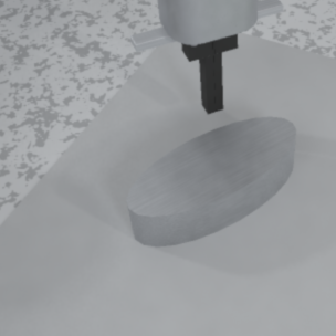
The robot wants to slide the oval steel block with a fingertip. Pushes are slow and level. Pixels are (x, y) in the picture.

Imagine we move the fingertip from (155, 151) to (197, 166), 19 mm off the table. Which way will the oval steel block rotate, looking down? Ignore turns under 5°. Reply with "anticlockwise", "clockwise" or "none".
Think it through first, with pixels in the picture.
In the picture, it goes mostly right.
The center of mass is at (216, 179). Projected to the push's height, it's at (215, 175).
The push's line passes through the center of mass.
Pushing right, through the center of mass, slides it with almost no turn.
Answer: none
